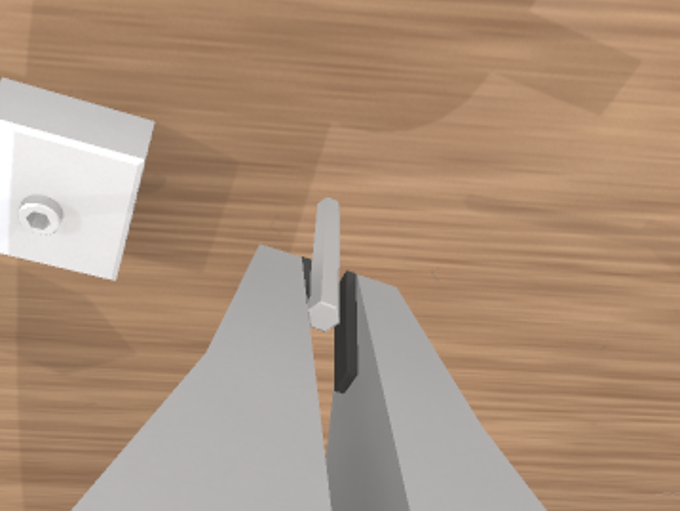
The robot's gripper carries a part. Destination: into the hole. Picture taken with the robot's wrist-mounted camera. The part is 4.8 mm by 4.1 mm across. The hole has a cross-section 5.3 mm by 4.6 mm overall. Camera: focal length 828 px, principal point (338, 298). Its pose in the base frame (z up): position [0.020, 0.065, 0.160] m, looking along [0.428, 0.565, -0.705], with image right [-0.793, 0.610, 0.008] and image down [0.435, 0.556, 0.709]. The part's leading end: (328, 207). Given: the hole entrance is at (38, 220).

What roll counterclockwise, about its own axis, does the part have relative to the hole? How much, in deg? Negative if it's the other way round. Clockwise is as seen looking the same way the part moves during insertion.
-3
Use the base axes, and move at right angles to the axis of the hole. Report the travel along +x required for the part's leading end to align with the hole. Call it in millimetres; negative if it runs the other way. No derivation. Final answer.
+55
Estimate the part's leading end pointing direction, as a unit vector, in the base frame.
[0.23, 0.32, -0.92]
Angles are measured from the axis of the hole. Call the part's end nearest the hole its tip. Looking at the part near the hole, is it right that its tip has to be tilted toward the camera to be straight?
Yes
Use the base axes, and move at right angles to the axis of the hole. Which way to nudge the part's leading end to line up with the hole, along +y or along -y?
-y
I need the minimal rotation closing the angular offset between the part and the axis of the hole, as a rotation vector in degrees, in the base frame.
[-19, 14, 0]
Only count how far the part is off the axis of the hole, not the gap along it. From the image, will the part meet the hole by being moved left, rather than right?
Yes
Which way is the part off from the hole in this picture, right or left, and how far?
Right, 57 mm
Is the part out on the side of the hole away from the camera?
No
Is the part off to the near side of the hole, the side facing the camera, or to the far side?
near
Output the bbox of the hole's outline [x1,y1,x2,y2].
[26, 211, 50, 229]
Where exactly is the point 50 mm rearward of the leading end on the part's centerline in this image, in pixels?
(324, 301)
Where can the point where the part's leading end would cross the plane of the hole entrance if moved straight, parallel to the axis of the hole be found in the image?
(328, 183)
